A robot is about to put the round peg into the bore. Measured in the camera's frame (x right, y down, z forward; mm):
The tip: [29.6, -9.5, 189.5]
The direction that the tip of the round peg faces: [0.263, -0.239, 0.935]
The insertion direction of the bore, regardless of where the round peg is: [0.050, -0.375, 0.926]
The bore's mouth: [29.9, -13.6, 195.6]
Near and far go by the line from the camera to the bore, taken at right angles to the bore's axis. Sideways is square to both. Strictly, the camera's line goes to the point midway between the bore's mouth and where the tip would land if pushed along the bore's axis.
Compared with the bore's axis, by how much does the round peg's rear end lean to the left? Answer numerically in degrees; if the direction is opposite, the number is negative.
9
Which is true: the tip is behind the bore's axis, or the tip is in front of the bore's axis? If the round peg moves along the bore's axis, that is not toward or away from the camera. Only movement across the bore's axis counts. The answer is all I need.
behind
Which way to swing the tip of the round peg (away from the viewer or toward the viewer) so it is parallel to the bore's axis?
toward
